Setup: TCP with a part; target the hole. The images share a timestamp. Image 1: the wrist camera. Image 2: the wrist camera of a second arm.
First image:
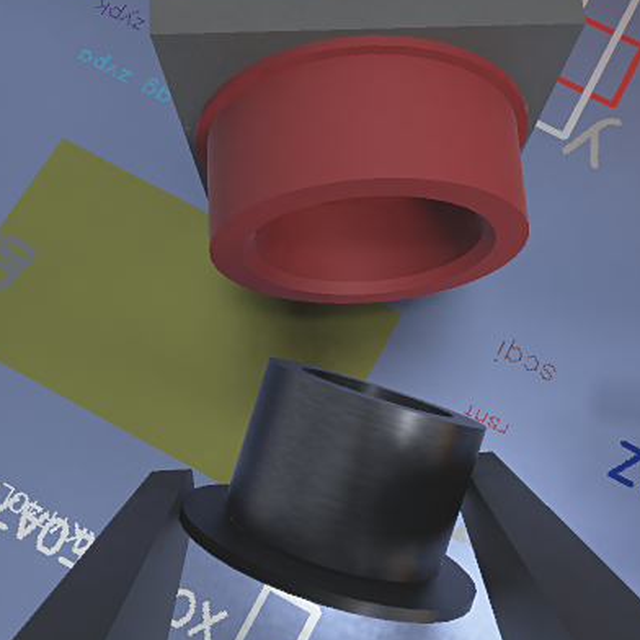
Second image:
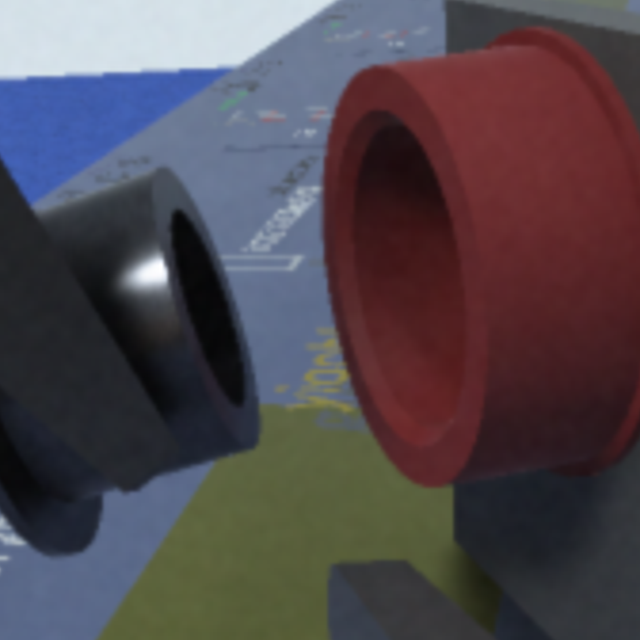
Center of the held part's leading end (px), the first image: (377, 391)
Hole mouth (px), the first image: (369, 253)
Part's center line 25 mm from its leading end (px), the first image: (332, 532)
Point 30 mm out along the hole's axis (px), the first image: (380, 422)
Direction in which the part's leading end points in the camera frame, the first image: [0.30, -0.95, -0.05]
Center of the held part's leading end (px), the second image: (209, 307)
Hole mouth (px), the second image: (393, 280)
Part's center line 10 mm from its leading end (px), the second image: (137, 331)
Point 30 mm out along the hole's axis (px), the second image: (170, 316)
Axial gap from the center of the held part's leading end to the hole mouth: 24.8 mm
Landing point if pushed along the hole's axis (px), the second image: (393, 277)
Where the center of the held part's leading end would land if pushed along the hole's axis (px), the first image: (368, 252)

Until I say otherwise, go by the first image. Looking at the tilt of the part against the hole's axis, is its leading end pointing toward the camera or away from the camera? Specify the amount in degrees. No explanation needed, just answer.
Toward, 16°

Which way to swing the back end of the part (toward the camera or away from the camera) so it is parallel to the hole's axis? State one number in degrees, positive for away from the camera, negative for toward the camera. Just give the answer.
-16

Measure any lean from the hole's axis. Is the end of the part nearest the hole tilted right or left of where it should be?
right

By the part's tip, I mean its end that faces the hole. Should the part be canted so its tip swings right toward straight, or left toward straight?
Left

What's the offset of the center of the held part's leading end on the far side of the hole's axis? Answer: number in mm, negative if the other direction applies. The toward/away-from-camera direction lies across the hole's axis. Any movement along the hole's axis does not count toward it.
-0.3
